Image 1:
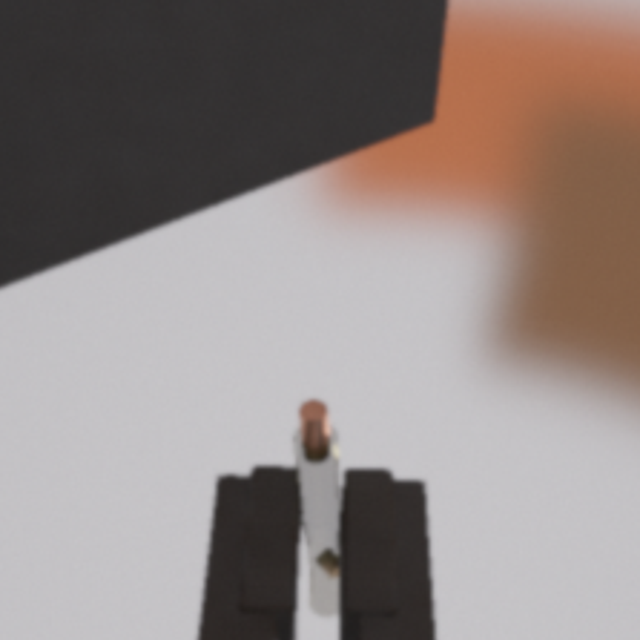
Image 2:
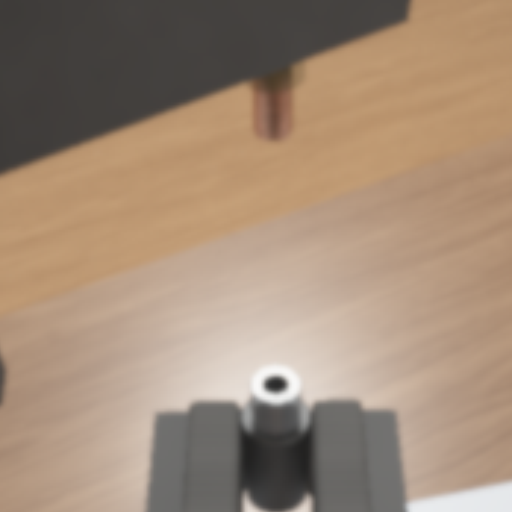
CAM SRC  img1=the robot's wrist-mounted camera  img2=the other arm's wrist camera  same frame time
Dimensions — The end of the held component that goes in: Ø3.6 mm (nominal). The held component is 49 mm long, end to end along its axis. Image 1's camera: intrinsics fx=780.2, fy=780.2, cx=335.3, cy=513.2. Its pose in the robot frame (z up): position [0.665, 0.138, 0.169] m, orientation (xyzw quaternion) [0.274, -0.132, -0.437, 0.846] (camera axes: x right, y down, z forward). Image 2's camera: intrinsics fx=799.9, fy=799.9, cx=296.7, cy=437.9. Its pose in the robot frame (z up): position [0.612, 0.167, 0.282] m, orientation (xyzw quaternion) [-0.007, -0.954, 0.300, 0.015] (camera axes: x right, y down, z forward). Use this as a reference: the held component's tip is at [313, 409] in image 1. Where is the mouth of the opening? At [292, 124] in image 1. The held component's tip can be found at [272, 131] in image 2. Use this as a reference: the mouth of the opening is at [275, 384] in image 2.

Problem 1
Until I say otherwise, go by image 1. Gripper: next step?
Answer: It's lined up and straight, so push it straight in.
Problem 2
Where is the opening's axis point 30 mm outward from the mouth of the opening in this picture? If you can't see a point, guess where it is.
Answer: [311, 379]
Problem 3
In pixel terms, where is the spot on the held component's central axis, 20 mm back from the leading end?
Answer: [320, 505]
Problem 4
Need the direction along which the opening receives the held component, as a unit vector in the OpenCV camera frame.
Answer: [-0.03, -0.56, -0.82]
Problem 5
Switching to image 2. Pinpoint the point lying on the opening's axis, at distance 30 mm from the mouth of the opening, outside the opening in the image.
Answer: [273, 179]
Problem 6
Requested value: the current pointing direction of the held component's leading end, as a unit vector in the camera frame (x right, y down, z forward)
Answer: [-0.01, 0.61, 0.79]
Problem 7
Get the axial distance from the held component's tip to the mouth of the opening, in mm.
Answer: 35.1
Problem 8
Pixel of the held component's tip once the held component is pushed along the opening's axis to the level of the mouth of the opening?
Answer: [275, 384]
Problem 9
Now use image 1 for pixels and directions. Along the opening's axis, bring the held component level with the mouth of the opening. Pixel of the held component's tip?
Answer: [292, 124]
